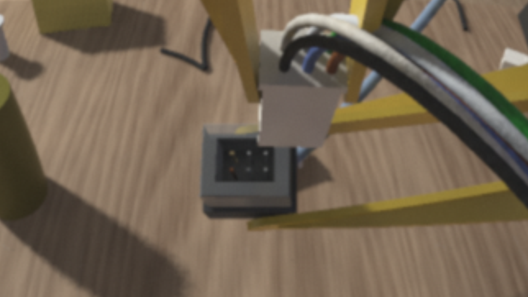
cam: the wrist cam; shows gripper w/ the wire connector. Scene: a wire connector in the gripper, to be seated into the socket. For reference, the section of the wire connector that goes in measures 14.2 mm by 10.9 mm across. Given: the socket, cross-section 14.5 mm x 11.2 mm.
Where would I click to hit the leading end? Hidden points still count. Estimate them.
(290, 125)
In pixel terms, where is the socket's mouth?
(245, 159)
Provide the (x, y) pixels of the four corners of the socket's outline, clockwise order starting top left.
(216, 137), (275, 137), (274, 182), (214, 181)
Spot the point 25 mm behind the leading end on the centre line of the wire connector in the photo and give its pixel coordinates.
(301, 68)
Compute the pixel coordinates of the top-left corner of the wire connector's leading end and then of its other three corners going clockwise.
(259, 102), (320, 104), (322, 148), (258, 146)
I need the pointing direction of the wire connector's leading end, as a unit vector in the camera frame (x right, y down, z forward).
[-0.13, 0.44, 0.89]
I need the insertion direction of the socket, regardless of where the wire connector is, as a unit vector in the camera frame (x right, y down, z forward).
[-0.03, 0.35, 0.94]
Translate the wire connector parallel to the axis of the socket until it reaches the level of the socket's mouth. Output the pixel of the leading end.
(291, 140)
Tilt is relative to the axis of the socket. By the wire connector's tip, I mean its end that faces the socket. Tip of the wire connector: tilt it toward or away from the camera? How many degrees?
Away, 4°
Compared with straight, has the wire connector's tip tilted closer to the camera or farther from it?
Closer to the camera.
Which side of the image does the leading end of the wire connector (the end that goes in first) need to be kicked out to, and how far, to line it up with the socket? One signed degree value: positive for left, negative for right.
-7°
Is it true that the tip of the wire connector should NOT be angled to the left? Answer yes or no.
yes
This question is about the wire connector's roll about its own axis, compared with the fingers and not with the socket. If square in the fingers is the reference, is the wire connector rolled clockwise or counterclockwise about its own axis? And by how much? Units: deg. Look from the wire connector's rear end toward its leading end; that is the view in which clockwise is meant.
0°
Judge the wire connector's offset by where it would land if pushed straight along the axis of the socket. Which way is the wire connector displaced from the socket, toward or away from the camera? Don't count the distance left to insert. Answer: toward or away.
away
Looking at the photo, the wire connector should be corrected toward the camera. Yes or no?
Yes
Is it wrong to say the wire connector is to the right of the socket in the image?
No
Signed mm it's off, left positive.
-12.1 mm
